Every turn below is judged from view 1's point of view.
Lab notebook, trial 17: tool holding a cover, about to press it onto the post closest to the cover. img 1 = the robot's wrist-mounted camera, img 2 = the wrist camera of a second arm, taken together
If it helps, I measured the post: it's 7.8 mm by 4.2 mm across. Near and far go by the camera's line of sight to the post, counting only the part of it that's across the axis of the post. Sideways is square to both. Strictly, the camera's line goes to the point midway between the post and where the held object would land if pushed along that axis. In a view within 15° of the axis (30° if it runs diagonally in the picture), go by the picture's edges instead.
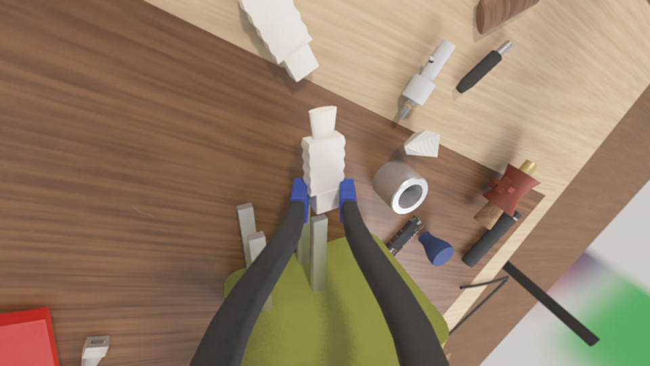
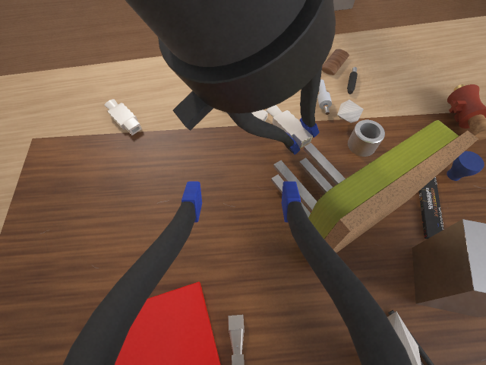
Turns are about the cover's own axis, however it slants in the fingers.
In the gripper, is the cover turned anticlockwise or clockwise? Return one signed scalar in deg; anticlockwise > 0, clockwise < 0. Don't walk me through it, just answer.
28.8
